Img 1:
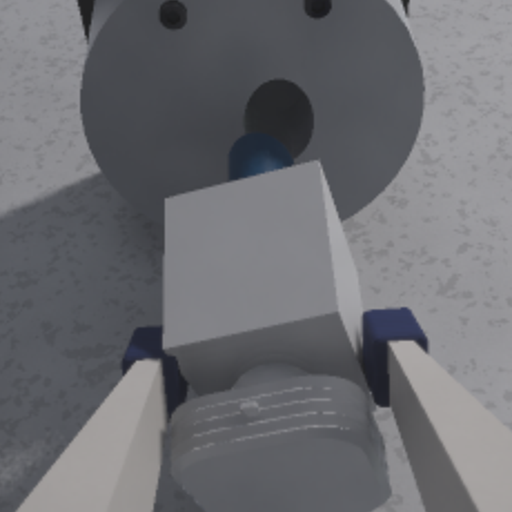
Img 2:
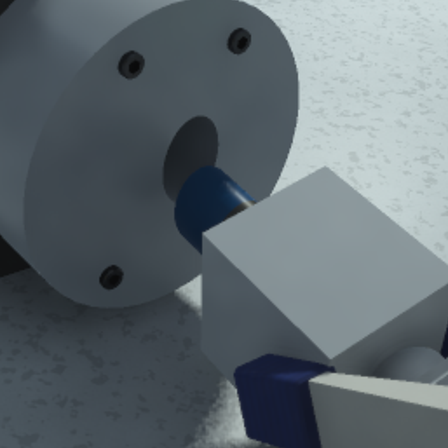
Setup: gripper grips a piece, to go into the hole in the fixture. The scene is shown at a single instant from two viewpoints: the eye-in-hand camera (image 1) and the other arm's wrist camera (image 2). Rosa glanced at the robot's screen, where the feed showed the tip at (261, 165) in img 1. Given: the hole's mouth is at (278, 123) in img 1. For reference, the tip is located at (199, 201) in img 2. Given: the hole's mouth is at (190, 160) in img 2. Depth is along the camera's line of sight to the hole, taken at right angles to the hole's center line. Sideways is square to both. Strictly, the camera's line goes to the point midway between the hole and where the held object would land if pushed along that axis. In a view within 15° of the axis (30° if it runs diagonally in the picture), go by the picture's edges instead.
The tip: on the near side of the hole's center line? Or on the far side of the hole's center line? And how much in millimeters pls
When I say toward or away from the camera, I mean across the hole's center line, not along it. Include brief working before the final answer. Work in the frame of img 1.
Img 1: tip at (261, 165), hole at (278, 123)
Img 2: tip at (199, 201), hole at (190, 160)
Let g be the gap along the axis, d the offset away from img 1's camera, and s the offset to the right in img 1
s ≈ -4.3 mm
In img 1 it looks 7.9 mm out along the axis: 0.57 g + 0.82 d + 0.02 s = 7.9
In img 2 it looks 5.7 mm across the axis (down is positive): 0.75 d - 0.66 s = 5.7
Solving: g = 8.5 mm, d = 3.8 mm
Answer: far side, 3.8 mm

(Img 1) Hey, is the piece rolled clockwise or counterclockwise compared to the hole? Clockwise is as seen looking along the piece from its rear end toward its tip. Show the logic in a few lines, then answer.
Across its tip, its midline runs from (232, 172) to (291, 157)
Matched to the hole, that would run from (231, 167) to (292, 163)
So it's rolled about 14° counterclockwise
Answer: counterclockwise

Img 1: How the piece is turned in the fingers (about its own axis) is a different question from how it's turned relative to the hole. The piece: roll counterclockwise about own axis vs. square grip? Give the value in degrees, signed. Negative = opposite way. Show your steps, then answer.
Across its tip, its midline runs from (232, 172) to (291, 157)
Square in the fingers, that would run from (231, 167) to (292, 163)
So it's rolled about 14° counterclockwise
Answer: +14

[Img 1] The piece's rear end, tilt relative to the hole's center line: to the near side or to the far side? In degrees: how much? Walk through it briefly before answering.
If it were straight, the piece would be seen about 37° from end-on
It's seen about 45° from end-on
Its rear end leans 45 - 37 = 8° to the far side, so its tip points to the near side
Answer: far side, 8°
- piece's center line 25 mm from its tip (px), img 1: (269, 260)
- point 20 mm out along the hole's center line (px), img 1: (285, 183)
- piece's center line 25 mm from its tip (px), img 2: (281, 279)
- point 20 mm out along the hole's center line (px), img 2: (255, 206)
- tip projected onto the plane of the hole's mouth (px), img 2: (173, 181)
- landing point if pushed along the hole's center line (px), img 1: (259, 140)
